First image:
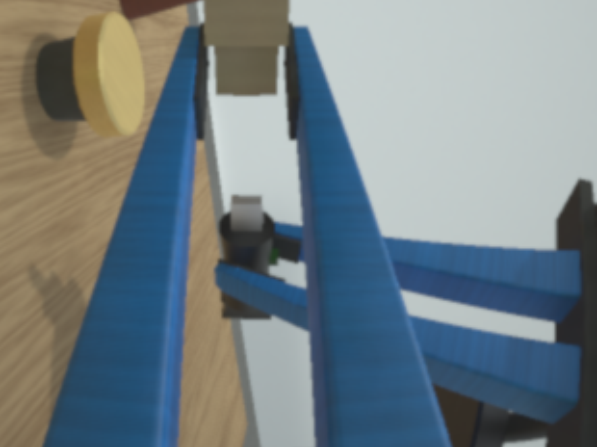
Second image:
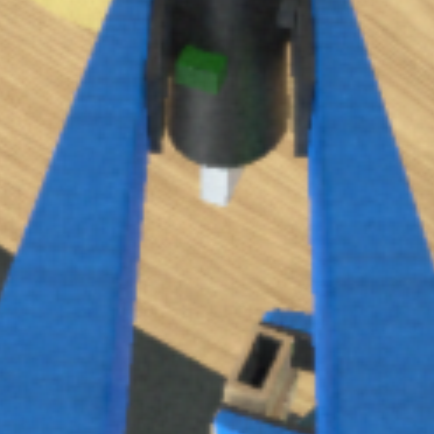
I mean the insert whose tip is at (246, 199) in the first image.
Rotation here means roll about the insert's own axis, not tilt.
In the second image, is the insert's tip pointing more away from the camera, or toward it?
Away

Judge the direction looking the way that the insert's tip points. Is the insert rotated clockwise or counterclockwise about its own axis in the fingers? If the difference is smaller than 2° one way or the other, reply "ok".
Clockwise

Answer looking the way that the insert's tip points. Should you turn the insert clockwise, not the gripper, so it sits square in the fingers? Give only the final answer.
No
